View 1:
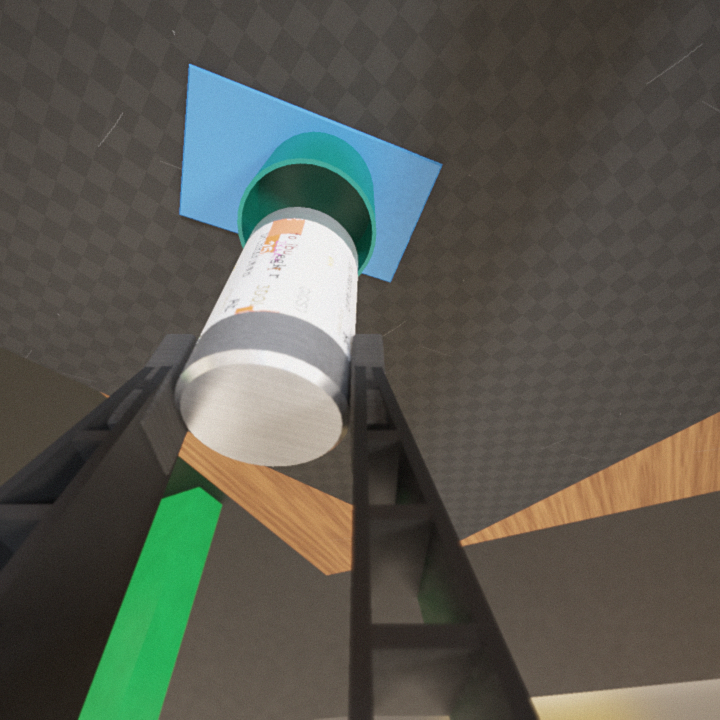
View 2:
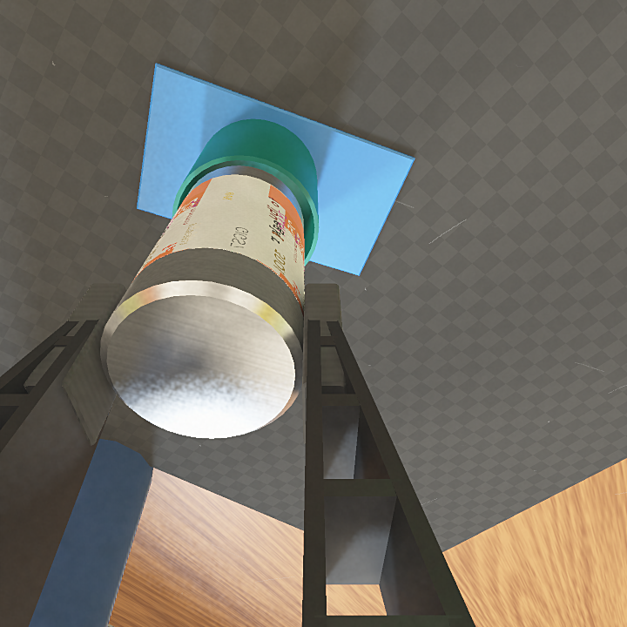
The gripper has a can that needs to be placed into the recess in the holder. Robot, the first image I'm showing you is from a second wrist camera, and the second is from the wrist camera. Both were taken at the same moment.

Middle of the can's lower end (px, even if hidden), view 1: [303, 259]
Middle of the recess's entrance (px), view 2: [246, 228]
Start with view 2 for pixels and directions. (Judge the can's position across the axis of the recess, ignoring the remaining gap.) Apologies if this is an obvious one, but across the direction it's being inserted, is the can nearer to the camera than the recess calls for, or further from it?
nearer
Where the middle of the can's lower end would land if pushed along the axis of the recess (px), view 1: [306, 248]
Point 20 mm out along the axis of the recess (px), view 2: [239, 254]
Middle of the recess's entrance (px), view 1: [307, 233]
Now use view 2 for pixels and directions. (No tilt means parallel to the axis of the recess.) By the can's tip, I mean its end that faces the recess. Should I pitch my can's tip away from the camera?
No.
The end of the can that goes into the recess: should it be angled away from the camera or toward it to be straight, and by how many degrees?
Toward the camera, 3°
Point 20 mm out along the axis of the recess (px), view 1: [301, 255]
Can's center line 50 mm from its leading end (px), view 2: [223, 298]
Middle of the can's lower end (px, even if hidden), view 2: [244, 224]
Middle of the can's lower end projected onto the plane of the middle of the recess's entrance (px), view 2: [247, 213]
